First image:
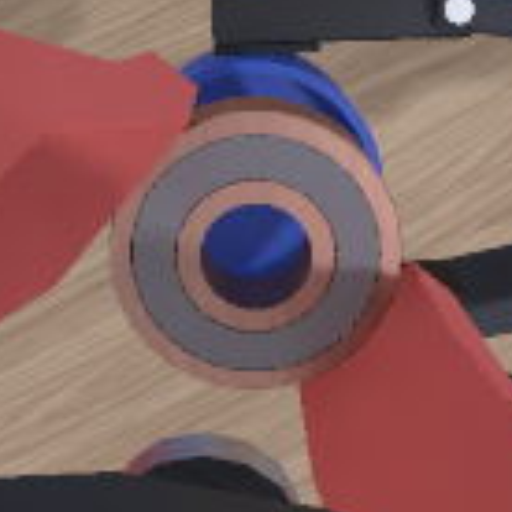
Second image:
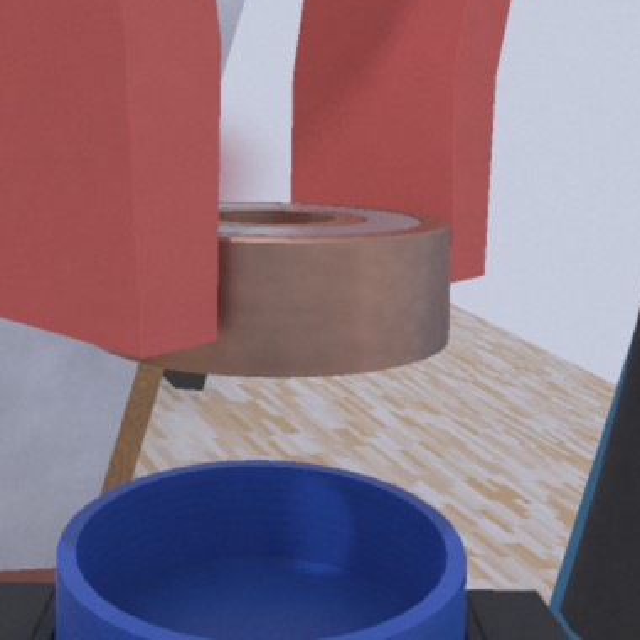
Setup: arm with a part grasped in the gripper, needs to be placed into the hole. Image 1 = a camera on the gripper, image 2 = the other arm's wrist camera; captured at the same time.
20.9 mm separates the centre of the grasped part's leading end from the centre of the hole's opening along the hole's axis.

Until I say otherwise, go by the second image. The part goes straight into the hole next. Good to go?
Yes. It's lined up and straight, so guide it straight in.

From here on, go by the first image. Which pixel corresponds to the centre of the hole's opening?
(252, 192)

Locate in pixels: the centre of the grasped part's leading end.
(254, 230)

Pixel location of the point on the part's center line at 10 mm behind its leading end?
(255, 254)

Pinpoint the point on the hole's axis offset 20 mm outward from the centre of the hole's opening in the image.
(255, 230)

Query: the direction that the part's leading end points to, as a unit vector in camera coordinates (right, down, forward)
[-0.03, -0.20, 0.98]

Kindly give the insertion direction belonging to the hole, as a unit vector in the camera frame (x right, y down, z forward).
[-0.03, -0.20, 0.98]

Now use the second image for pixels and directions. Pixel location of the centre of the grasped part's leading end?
(267, 327)

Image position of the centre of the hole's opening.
(261, 535)

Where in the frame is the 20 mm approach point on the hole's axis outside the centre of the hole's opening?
(265, 336)

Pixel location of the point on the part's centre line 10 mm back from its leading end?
(269, 227)

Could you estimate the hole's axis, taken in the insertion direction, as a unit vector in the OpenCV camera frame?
[-0.02, 1.00, 0.01]

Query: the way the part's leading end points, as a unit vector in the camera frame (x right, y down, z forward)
[-0.02, 1.00, 0.01]

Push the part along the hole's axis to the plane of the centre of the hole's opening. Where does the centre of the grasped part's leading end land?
(264, 535)

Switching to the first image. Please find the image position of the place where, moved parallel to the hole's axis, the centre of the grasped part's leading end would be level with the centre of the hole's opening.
(251, 190)
